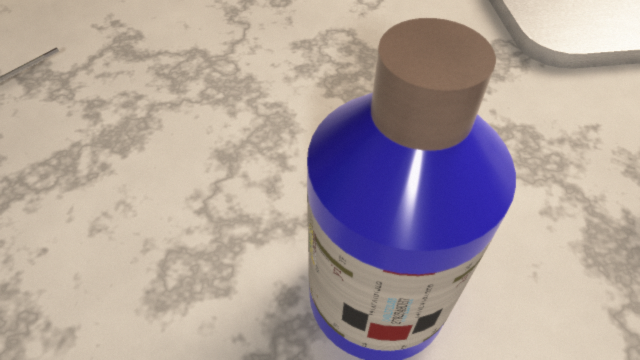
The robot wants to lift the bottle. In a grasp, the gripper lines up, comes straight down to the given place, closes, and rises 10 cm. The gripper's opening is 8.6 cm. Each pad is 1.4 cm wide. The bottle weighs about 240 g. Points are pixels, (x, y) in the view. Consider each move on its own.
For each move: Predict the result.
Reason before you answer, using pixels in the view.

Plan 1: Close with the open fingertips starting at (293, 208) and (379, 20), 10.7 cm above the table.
Way in: clear.
The fingers overlap it by 0.2 cm from their tips.
They meet a corner or a slope.
That's too steep for friction to hold.
Answer: It slips out of the fingers as they lift.

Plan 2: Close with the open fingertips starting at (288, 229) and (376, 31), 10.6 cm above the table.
Way in: clear.
The fingers overlap it by 0.4 cm from their tips.
They meet a corner or a slope.
That's too steep for friction to hold.
Answer: It slips out as the fingers close.

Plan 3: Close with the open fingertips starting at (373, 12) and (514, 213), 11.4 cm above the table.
Way in: clear.
The fingers overlap it by 2.1 cm from their tips.
Width at the pads: 2.8 cm
Once gripped, the pads press on it head-on.
Weight: about 240 g
Center of mass: (393, 228), 0.6 cm horizontally from the middle of where it's gripped
The pads can hold that.
Answer: It's held firmly, and lifts cleanly.

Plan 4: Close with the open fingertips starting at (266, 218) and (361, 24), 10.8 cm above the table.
Way in: clear.
Between the pads: nothing. They close 0.3 cm short of it.
Answer: The fingers miss it, and close on air.
